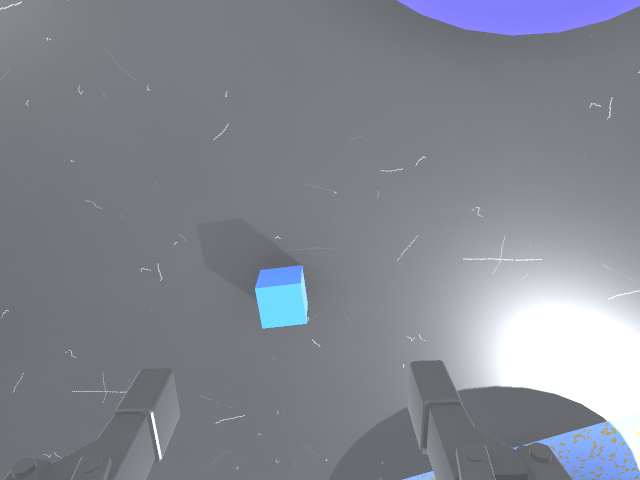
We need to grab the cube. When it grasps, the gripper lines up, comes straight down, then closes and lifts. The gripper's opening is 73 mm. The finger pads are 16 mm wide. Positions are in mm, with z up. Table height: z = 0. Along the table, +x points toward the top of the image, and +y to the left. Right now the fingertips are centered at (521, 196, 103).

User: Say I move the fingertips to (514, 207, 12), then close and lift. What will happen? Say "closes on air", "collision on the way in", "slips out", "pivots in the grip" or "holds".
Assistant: holds

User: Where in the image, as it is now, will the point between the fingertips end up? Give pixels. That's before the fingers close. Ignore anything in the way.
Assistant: (281, 284)

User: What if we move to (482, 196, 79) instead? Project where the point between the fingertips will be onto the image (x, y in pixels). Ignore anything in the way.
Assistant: (297, 430)

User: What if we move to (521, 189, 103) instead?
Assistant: (317, 388)

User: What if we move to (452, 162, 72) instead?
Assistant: (378, 471)

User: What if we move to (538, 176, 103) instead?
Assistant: (357, 343)

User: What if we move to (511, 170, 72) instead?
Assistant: (366, 357)

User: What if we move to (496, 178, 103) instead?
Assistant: (348, 449)

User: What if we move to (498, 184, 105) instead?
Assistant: (332, 451)

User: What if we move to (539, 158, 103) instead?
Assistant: (419, 339)
